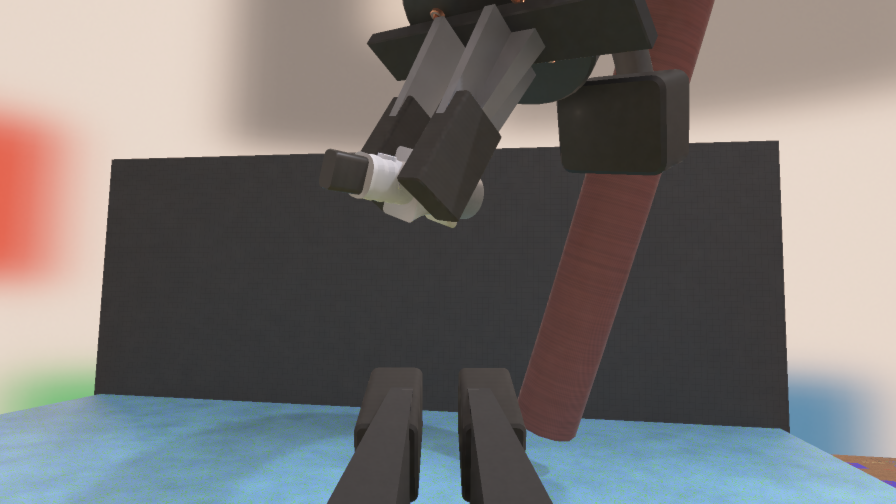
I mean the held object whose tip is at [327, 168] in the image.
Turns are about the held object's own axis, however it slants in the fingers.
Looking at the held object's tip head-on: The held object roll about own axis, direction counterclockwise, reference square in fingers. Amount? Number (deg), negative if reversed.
-10
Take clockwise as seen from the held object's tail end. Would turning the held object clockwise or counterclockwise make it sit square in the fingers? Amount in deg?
10° clockwise
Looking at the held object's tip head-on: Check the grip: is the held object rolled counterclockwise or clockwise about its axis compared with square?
clockwise
